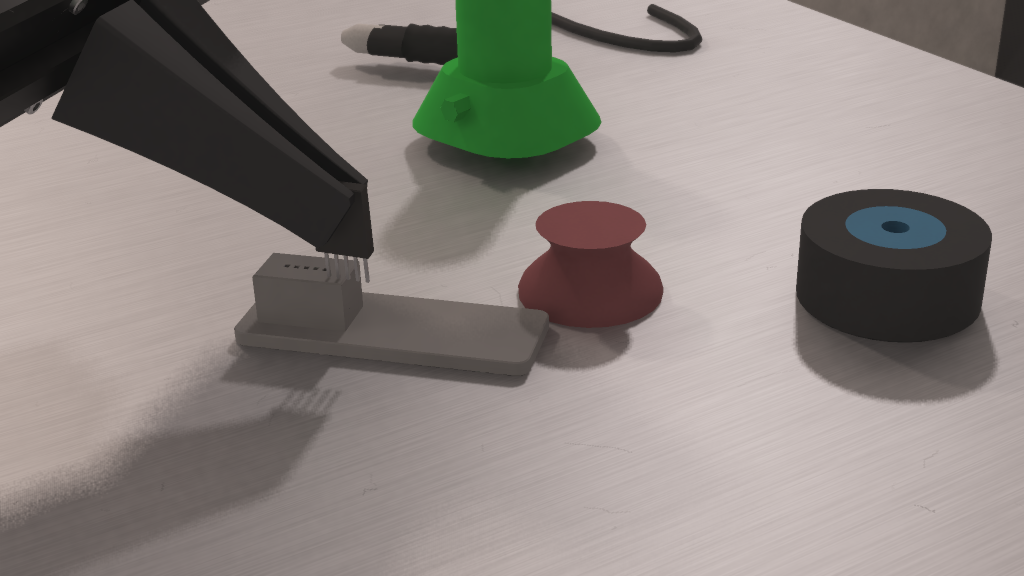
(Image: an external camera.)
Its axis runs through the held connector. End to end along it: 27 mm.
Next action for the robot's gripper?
Swing the held connector's back end 6° further from the camera, pivoting on its tip. Turn it 4° anticlockwise, as seen from its back end. Move the held connector 10.0 mm to the left and 8.7 mm further from the camera. Then slide it straight in.
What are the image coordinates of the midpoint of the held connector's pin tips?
(348, 278)
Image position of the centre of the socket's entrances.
(306, 267)
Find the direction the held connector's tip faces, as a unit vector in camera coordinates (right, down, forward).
[0.04, 0.83, 0.56]
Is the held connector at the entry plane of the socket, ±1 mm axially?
yes
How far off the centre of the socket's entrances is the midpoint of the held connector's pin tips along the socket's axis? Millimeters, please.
0.3 mm
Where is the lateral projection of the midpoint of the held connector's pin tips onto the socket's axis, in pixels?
(306, 266)
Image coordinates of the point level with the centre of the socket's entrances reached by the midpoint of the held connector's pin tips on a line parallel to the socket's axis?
(348, 280)
